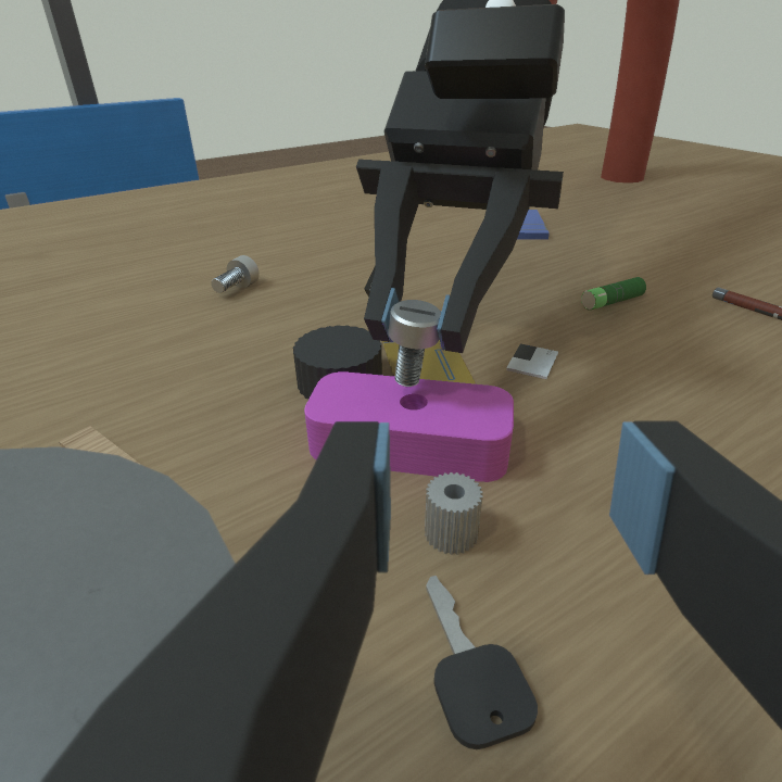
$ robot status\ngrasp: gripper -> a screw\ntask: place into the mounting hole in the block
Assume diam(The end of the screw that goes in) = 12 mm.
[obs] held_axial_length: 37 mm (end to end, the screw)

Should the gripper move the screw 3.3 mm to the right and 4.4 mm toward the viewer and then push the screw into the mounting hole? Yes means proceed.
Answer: No. Tilt the screw's rear end 7° to the left and 3° away from the viewer, pivoting on its bottom. Then make that move, and slide it straight in.
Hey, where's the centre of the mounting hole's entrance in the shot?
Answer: (413, 401)
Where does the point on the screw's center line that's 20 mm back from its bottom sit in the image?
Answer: (412, 344)
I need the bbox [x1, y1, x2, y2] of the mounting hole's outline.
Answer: [399, 393, 427, 410]
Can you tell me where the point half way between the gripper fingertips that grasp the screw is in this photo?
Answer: (413, 336)
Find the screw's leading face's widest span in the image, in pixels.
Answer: 24 px
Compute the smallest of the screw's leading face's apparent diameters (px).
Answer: 14 px
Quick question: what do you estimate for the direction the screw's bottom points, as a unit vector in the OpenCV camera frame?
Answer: [-0.10, 0.79, 0.60]
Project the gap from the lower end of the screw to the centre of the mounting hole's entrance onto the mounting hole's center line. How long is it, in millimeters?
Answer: 9.3 mm
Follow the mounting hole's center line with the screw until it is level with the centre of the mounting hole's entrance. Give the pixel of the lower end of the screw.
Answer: (406, 396)
